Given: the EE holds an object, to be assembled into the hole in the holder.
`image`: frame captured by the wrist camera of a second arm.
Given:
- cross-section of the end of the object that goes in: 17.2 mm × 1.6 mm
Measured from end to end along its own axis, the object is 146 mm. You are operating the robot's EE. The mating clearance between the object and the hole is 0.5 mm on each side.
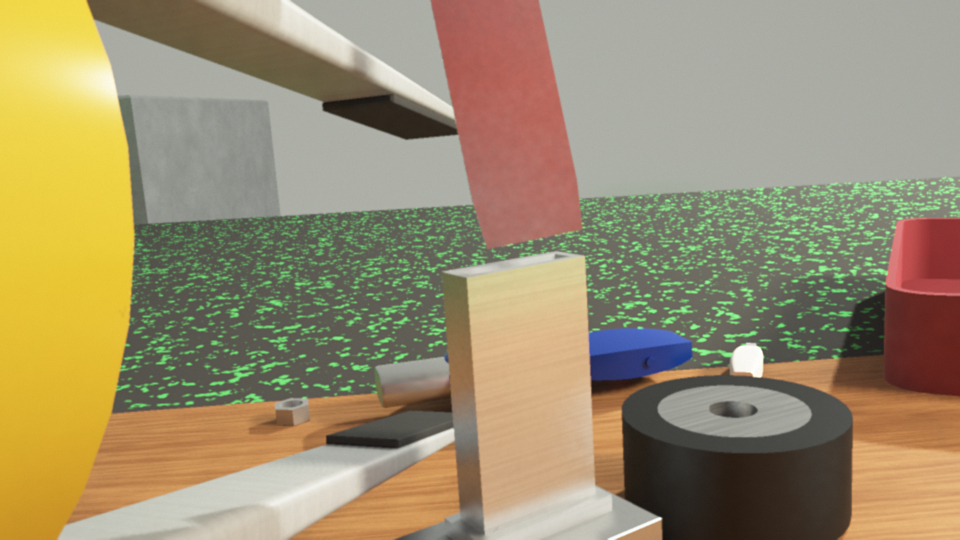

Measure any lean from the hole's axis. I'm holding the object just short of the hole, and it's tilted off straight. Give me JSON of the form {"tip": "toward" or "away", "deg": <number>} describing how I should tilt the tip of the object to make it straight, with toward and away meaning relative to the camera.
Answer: {"tip": "away", "deg": 11}

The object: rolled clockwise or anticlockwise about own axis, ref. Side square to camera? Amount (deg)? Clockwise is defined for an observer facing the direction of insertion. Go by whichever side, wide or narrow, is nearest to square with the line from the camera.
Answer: anticlockwise, 6°

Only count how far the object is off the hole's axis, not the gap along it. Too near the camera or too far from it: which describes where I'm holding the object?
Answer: Too near the camera.

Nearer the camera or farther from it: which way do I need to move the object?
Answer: Farther from it.

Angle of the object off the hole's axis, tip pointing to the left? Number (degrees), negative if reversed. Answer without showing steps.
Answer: -9

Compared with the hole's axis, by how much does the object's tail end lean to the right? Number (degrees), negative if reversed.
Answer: -9

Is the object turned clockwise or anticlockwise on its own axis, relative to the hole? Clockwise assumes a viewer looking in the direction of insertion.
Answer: clockwise
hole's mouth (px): (514, 263)
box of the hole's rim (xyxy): [463, 255, 563, 273]
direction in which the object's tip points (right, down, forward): [0.21, 0.98, -0.02]
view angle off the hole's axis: 80°
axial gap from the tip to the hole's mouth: 4.1 mm
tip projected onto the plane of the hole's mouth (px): (536, 264)
